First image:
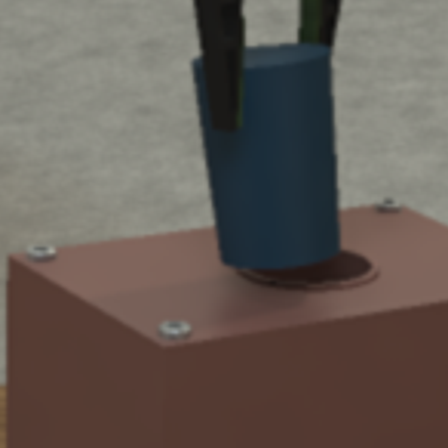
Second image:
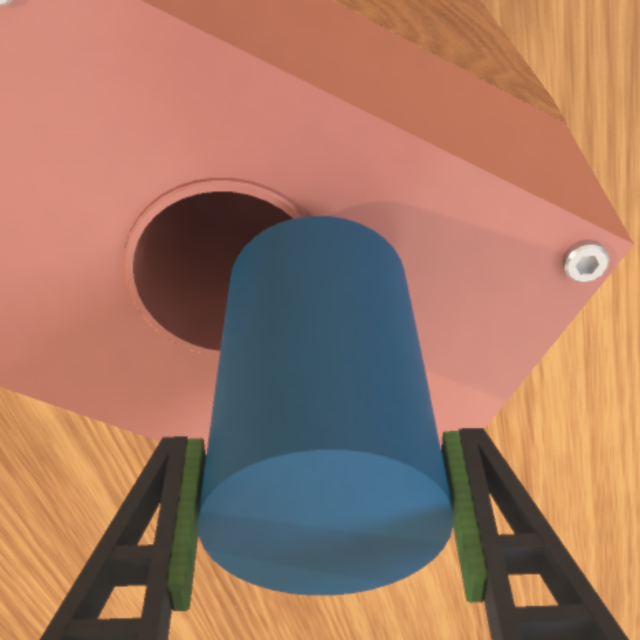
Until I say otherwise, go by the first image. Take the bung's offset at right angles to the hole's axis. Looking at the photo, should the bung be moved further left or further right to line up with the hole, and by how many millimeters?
Further right, 5.9 mm
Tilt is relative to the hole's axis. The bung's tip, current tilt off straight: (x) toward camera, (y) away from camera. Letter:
x
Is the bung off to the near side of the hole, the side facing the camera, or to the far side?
near
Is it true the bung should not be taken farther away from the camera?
No
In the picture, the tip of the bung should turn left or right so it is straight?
left
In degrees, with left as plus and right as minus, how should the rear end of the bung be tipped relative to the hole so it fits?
-7.4°
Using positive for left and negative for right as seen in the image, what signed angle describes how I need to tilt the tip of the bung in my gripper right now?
7.4°
